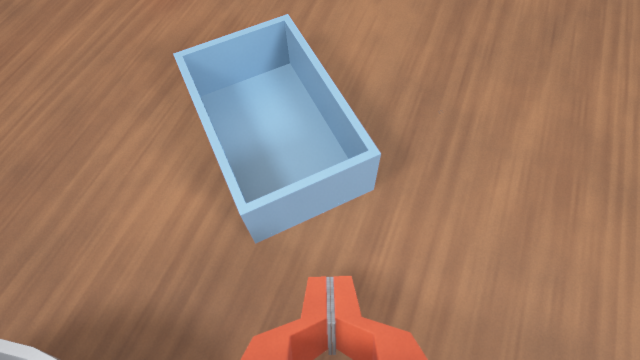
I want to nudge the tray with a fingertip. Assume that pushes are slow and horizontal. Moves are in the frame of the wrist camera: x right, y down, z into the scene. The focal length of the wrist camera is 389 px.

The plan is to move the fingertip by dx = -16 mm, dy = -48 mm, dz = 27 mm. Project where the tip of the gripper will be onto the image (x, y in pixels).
[294, 176]

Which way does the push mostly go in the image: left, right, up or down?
up

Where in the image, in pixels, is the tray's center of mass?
[273, 126]

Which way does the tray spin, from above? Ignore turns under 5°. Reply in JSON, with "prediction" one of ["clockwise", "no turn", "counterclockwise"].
{"prediction": "no turn"}
